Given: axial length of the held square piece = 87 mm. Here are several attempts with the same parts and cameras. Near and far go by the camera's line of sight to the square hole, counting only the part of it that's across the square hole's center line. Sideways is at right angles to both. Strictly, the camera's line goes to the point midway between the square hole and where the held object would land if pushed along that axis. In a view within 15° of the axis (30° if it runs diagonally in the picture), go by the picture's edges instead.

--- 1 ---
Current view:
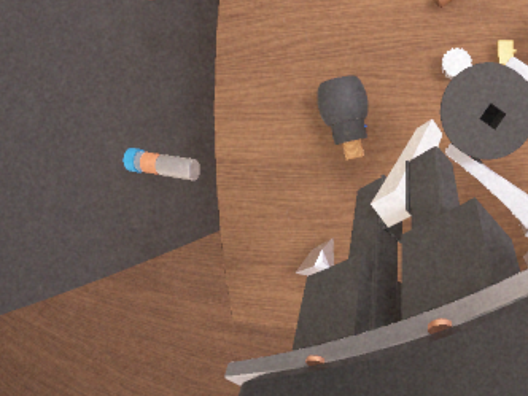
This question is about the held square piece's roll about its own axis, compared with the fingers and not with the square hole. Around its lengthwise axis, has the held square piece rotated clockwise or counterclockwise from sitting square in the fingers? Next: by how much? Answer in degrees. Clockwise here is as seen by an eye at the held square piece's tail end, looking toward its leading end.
0 degrees
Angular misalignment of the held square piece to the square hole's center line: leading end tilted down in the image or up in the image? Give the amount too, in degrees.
10 degrees up
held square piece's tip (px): (429, 131)
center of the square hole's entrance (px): (492, 116)
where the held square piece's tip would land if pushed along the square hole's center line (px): (429, 131)

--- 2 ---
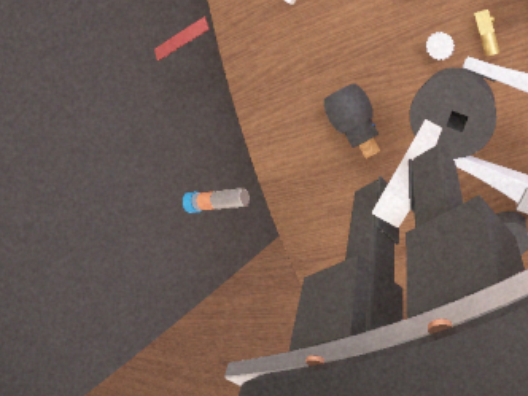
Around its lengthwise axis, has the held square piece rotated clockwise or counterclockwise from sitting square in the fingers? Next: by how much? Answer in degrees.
28 degrees counterclockwise
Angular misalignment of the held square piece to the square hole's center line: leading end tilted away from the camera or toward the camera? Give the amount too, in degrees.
1 degree away
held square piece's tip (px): (429, 131)
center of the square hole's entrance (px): (457, 121)
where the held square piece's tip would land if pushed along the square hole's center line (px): (435, 118)

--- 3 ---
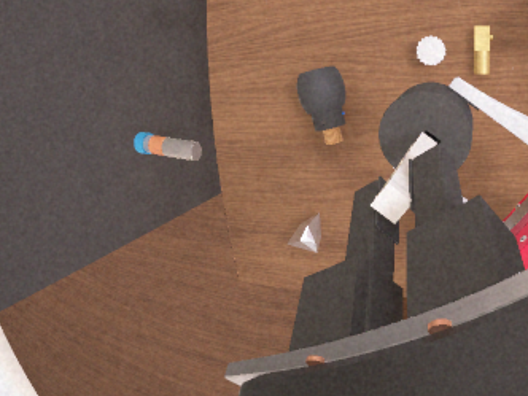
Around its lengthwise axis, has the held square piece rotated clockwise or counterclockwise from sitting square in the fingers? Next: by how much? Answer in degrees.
20 degrees counterclockwise
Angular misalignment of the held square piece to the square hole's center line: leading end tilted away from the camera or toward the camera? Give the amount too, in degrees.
6 degrees away
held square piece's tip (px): (424, 144)
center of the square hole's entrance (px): (428, 142)
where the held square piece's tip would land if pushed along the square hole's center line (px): (425, 140)

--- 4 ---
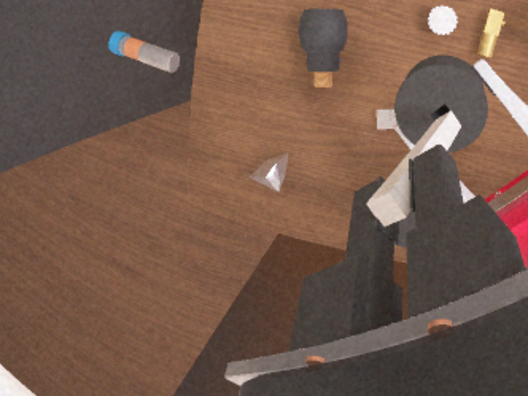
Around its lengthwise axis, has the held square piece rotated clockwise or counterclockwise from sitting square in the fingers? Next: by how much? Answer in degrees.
0 degrees
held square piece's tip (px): (448, 122)
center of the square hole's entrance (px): (443, 116)
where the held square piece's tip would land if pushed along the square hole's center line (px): (449, 115)

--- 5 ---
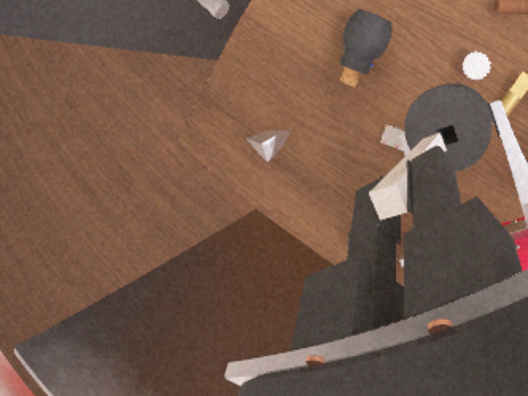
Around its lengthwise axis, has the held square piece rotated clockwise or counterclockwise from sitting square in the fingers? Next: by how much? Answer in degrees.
11 degrees clockwise
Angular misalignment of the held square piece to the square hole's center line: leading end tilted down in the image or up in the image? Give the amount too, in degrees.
1 degree up
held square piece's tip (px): (434, 144)
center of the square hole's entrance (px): (447, 135)
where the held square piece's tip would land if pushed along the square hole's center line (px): (441, 136)

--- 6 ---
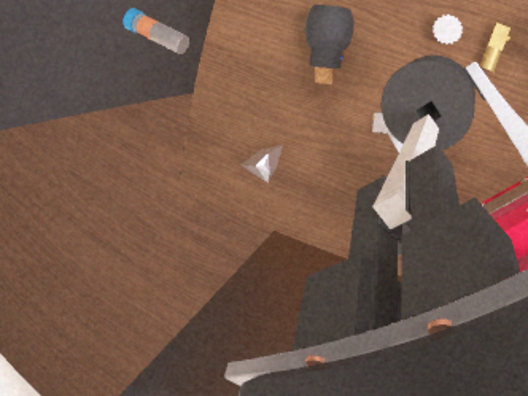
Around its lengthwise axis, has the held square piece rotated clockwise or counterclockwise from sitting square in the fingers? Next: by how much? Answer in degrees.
0 degrees
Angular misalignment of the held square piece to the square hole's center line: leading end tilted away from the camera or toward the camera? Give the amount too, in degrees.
1 degree toward
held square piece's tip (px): (426, 126)
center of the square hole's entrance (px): (428, 113)
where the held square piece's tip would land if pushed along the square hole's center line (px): (428, 121)

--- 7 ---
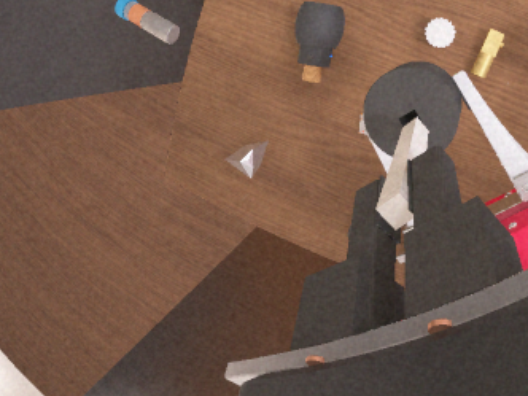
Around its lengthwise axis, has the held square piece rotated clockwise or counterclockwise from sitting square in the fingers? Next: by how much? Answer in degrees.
5 degrees counterclockwise
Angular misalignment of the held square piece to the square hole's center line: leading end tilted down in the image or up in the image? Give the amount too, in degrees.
1 degree up
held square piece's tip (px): (415, 129)
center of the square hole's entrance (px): (411, 122)
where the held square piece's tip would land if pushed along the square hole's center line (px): (415, 128)

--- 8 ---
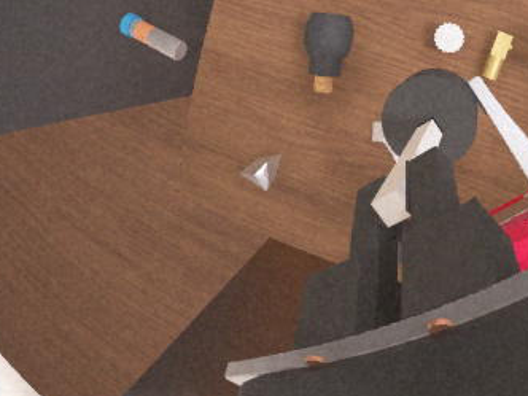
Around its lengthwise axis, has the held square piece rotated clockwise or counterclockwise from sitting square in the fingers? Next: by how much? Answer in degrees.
0 degrees
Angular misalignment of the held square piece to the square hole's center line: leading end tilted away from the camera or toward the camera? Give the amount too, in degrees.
0 degrees
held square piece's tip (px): (429, 131)
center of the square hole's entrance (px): (430, 129)
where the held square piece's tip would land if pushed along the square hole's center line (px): (430, 129)
